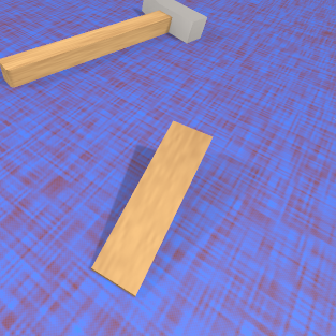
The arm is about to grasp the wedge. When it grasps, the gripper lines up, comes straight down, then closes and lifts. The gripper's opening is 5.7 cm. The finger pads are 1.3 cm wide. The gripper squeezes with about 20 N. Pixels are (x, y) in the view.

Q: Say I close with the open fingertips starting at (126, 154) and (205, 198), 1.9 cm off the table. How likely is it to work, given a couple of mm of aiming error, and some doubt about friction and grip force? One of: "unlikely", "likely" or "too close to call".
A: likely
